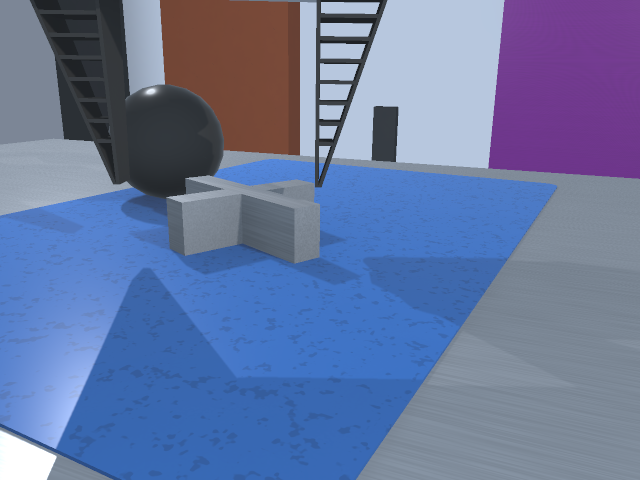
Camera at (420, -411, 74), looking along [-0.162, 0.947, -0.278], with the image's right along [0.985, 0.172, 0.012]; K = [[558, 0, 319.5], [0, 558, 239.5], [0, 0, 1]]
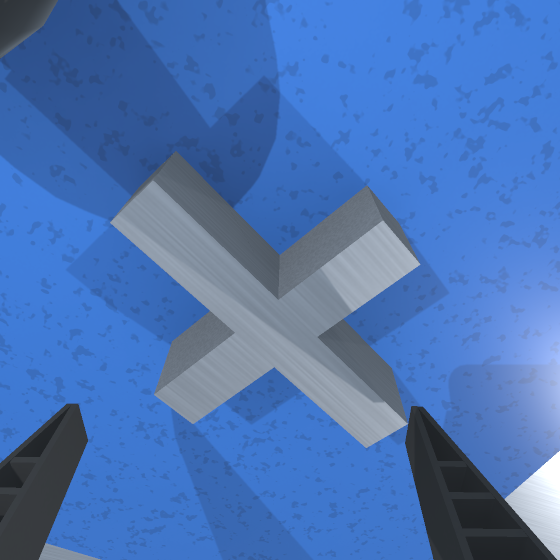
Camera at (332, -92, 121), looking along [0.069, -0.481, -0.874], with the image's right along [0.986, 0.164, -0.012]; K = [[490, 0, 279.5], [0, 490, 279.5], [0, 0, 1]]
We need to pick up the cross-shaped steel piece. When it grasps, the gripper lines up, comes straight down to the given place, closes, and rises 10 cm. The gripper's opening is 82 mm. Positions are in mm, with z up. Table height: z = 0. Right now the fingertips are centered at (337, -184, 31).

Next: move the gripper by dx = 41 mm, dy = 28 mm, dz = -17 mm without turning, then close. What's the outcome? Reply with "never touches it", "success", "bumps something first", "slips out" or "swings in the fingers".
bumps something first

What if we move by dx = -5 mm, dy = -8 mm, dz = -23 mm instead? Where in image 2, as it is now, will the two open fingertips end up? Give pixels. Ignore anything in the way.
(94, 381) and (366, 383)
